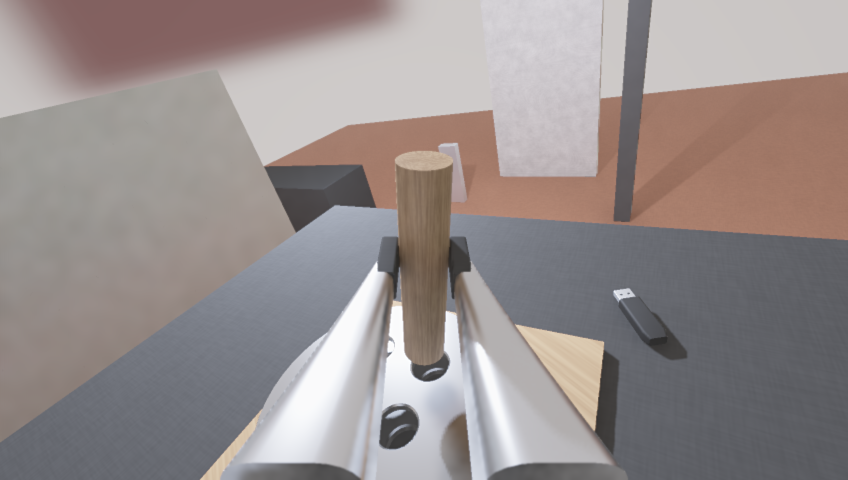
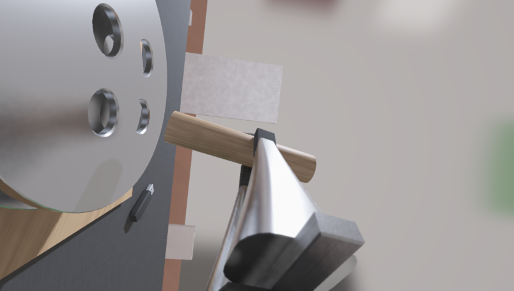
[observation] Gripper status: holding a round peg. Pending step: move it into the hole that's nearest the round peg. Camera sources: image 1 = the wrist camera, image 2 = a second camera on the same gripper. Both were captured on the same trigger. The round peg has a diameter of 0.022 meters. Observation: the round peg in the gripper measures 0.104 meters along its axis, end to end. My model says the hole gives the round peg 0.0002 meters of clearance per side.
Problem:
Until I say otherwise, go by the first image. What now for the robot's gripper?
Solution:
Swing the round peg's rear end 12° left and 4° away from the camera, pivoting on its leading end. Move the round peg 7 mm away from the camera. Then push it straight in.
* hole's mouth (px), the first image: (429, 363)
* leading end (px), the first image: (424, 348)
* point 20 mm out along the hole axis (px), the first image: (422, 340)
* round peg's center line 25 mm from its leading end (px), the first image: (424, 314)
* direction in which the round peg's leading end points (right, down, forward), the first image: [0.00, 0.85, 0.53]
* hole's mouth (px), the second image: (142, 116)
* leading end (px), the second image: (170, 126)
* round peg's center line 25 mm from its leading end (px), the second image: (207, 137)
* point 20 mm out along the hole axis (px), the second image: (171, 120)
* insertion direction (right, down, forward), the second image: [-0.99, -0.11, -0.09]
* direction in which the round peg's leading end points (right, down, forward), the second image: [-0.94, -0.30, -0.19]
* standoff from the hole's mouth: 21 mm
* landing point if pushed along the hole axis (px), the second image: (137, 122)
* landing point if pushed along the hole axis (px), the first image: (432, 373)
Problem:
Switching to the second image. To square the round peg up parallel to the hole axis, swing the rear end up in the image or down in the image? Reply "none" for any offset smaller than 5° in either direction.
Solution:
up
